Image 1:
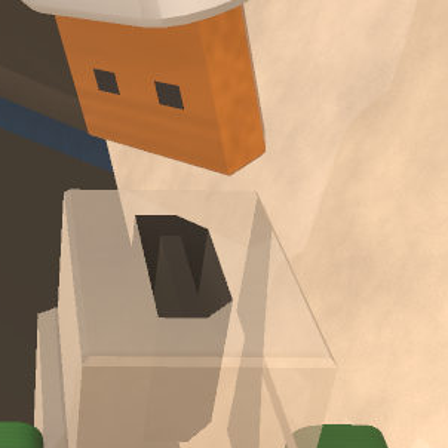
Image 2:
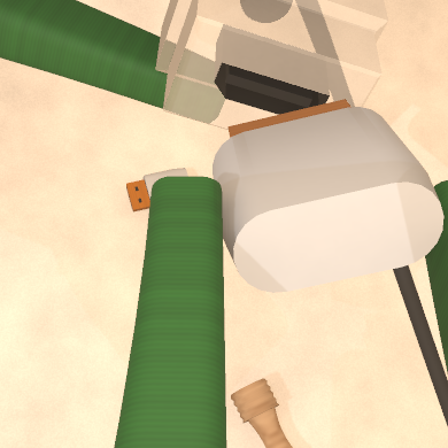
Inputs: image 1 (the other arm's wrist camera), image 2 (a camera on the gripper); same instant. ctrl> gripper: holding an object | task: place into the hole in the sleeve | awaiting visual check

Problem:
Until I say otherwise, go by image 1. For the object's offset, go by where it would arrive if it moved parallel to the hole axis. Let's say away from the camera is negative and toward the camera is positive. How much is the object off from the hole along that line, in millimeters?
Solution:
-2.0 mm

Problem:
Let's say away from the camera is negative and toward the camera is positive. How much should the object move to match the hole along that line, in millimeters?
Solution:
+2.0 mm

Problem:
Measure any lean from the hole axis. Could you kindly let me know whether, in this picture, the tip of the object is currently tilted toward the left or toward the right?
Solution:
The tip is tilted toward the right.

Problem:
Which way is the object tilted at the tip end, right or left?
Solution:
Right

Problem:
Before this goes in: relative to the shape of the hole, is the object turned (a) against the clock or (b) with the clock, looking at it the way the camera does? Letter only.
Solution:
a

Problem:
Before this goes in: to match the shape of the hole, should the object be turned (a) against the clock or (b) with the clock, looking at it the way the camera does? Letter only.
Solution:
b

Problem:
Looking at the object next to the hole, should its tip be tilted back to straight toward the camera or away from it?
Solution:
Its tip should be tilted back toward the camera.

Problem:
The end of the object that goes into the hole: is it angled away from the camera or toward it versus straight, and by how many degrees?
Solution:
Away from the camera, 5°

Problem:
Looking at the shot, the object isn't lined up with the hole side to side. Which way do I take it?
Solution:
Right

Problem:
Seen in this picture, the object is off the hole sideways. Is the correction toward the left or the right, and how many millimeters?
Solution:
Toward the right, 1.0 mm
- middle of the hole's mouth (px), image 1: [182, 262]
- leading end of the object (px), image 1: [182, 138]
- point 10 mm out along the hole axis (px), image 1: [205, 101]
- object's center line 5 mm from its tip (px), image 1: [164, 57]
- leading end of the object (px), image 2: [289, 130]
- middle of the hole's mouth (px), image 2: [269, 94]
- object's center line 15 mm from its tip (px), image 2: [309, 176]
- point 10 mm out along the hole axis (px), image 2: [270, 144]
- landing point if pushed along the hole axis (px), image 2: [287, 95]
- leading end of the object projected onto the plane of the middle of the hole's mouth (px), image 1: [168, 247]

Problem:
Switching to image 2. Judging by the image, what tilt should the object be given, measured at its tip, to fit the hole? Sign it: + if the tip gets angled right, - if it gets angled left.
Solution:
7°

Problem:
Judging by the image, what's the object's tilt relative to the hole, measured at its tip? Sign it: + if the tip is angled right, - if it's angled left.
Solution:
-7°

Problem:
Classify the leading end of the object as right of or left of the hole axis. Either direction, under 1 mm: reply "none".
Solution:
right

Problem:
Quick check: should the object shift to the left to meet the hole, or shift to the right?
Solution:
It should shift to the left.
